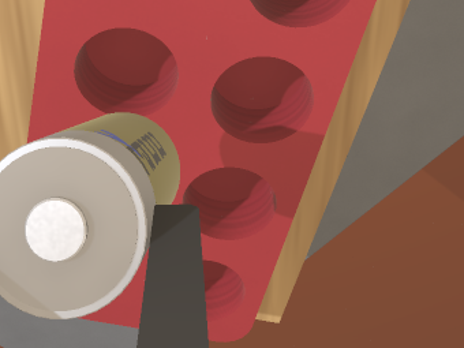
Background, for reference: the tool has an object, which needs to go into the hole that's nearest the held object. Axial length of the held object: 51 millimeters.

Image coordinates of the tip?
(122, 170)
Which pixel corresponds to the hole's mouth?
(126, 74)
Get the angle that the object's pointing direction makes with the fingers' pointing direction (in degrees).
30 degrees
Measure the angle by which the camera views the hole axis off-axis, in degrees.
32 degrees
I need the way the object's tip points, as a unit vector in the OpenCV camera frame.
[0.08, 0.07, 0.99]
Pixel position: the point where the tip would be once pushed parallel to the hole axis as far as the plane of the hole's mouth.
(136, 97)
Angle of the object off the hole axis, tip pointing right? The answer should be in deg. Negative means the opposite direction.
9
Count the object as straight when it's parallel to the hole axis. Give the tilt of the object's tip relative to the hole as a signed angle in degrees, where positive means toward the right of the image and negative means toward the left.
+9°
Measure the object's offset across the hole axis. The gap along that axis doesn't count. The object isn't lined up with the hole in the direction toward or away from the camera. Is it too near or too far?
Too far
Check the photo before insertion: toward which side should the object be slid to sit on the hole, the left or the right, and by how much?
The left, 3.9 mm
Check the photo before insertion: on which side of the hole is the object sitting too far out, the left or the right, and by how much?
The right, 3.9 mm
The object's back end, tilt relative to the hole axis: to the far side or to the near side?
near side
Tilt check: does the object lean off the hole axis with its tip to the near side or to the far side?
far side
